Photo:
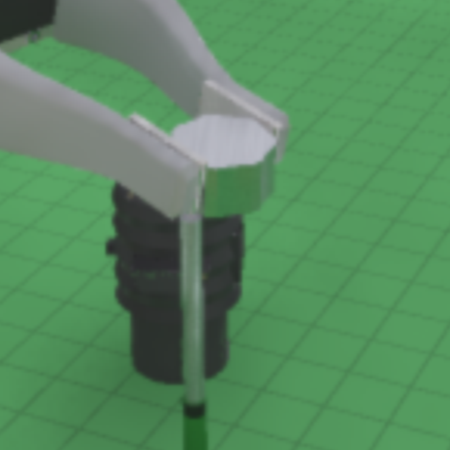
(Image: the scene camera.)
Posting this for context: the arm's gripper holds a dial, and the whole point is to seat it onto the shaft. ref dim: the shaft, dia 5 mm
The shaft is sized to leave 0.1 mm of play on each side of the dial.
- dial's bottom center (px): (221, 189)
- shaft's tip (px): (190, 217)
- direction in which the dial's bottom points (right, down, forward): [-0.02, 0.90, 0.44]
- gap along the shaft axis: 9.8 mm
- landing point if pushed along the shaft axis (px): (221, 227)
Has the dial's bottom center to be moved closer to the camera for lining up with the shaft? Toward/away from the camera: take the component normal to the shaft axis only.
no
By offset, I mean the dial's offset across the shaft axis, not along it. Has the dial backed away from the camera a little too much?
No
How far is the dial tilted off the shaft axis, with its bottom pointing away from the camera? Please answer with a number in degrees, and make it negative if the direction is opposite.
6
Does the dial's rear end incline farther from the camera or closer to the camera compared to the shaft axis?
closer
